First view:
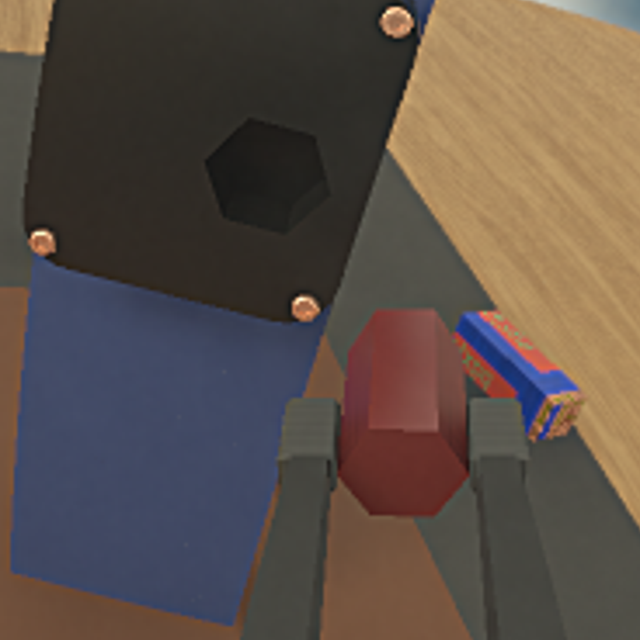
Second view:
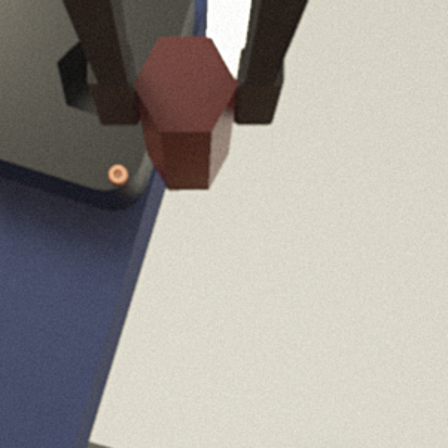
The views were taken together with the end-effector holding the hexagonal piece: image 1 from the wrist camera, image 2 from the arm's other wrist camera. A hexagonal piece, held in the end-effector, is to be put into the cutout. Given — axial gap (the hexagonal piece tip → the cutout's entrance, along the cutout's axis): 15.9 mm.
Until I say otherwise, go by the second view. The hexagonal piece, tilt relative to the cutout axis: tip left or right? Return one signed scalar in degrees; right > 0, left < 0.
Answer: 1

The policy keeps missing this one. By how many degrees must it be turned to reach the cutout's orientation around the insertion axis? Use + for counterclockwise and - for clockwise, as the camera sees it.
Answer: -18°
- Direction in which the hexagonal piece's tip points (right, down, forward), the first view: [0.01, -0.64, 0.77]
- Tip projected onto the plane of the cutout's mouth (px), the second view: [188, 178]
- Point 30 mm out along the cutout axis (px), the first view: [244, 248]
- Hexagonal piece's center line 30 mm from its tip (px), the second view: [186, 97]

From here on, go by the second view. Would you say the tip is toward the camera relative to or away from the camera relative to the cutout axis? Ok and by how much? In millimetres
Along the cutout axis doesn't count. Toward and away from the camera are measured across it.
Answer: Toward, 33 mm
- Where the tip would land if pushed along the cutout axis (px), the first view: [405, 309]
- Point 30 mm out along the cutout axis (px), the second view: [77, 3]

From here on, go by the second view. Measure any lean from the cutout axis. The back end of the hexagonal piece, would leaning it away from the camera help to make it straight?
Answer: Yes

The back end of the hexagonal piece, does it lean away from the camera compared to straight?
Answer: No
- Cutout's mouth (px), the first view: [267, 177]

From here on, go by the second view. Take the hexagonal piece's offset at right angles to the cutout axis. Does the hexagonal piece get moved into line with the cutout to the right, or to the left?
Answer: left

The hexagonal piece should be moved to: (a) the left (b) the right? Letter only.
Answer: a
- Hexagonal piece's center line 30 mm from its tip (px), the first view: [403, 453]
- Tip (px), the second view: [188, 154]
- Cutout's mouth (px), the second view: [97, 75]
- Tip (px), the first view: [405, 351]
